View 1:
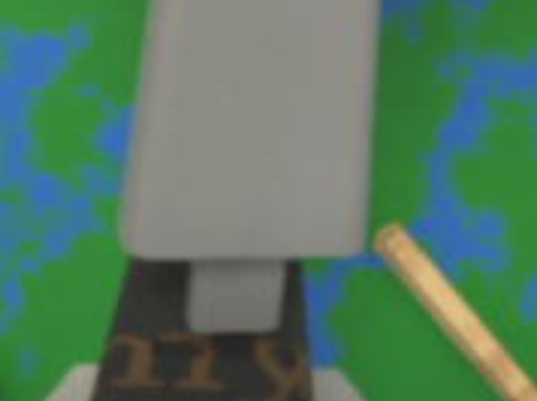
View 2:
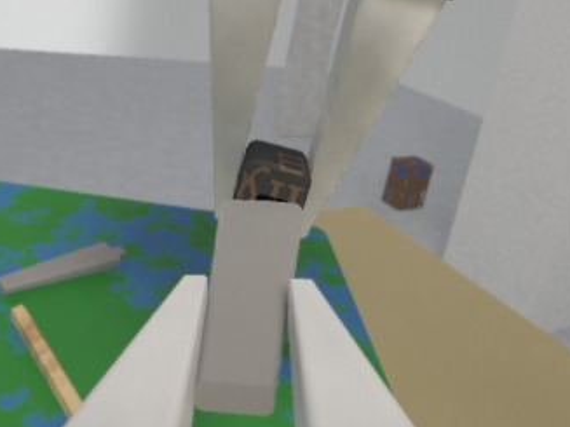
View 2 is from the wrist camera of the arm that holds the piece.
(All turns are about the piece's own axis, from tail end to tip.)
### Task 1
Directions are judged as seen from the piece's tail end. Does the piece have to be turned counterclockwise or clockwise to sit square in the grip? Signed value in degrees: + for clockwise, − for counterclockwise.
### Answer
0
